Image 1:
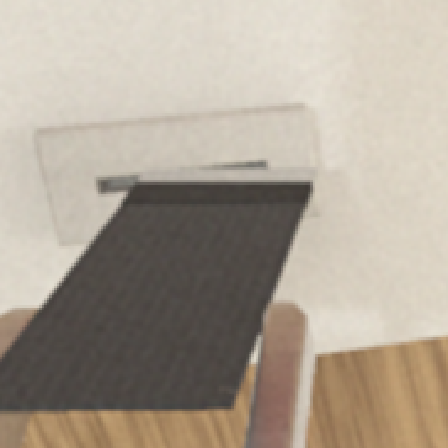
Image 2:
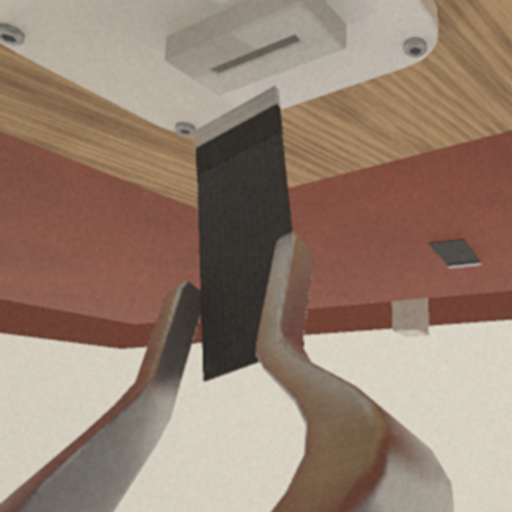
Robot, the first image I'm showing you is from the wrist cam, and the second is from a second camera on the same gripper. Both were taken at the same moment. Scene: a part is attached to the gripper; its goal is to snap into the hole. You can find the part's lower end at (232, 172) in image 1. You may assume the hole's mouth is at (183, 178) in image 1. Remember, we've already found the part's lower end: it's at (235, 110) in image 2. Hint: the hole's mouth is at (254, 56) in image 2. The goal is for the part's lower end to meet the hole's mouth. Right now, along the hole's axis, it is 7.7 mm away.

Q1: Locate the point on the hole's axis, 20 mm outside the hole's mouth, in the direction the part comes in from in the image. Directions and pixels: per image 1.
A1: (179, 219)
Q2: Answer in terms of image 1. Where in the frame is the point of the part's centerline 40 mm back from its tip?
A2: (129, 354)
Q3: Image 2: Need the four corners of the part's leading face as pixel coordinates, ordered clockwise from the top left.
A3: (194, 130), (274, 85), (278, 88), (199, 133)
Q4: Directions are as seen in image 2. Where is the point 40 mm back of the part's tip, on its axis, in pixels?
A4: (248, 316)
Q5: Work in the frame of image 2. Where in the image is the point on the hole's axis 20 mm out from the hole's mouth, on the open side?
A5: (251, 165)
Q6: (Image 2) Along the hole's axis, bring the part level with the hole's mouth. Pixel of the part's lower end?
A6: (237, 70)
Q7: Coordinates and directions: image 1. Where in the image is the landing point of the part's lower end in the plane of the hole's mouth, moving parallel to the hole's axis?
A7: (231, 159)
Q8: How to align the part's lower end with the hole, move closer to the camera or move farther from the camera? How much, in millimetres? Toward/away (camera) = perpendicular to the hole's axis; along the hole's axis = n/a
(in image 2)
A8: closer, 4.9 mm
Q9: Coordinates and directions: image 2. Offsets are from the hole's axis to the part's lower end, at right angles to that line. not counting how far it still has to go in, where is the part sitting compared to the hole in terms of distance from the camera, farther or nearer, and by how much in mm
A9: farther, 4.9 mm
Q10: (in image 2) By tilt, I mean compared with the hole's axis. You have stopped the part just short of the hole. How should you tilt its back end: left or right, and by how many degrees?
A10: Left, 4°
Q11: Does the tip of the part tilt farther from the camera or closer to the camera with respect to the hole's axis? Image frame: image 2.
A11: farther
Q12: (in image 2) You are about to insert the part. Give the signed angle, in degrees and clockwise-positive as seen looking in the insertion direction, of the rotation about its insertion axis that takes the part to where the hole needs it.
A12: -3°
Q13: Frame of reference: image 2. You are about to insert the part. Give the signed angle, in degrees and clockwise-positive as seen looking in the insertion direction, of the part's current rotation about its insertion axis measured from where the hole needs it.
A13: +3°
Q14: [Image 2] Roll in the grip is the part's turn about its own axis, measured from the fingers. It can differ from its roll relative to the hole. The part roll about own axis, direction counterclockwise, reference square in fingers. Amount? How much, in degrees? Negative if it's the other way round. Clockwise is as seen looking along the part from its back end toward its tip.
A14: -1
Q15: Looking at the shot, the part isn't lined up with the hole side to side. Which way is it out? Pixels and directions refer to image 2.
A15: Left
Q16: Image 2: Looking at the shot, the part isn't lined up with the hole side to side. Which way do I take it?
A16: Right
